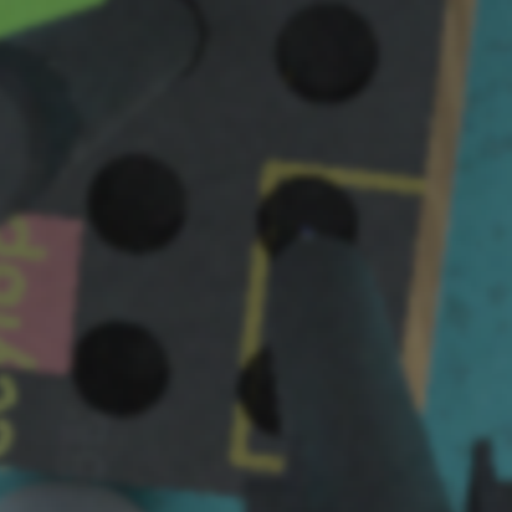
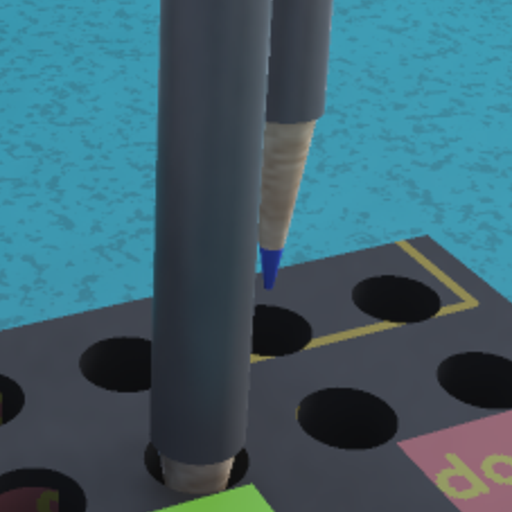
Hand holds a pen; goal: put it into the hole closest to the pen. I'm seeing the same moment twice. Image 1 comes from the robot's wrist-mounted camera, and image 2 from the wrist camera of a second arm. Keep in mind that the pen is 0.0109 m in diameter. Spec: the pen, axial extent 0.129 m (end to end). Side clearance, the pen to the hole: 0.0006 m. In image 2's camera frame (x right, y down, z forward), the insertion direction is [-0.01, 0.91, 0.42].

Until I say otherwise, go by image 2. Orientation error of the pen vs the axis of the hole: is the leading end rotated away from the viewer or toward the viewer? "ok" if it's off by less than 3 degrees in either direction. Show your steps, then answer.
If it were straight, the pen would be seen about 58° from end-on
It's seen about 64° from end-on
Its back end leans 64 - 58 = 6° away from the viewer, so its leading end points toward the viewer
So: toward

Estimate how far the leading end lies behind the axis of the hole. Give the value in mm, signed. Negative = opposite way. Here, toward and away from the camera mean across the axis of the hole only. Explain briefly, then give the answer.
Leading end at (268, 288), hole at (266, 330)
Gap along the axis ≈ 6.4 mm
Pushed straight in, it lands at (265, 329)
Its miss has a component of 0.5 px away from the viewer
Scale that way ≈ 4.27 px/mm
Offset = 0.5 / 4.27 = 0.1 mm
So: 0.1
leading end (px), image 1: (306, 233)
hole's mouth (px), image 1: (306, 224)
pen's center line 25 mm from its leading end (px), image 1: (319, 290)
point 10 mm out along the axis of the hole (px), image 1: (304, 239)
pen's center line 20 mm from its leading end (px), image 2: (278, 143)
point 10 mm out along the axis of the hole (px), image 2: (270, 264)
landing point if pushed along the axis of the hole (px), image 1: (308, 224)
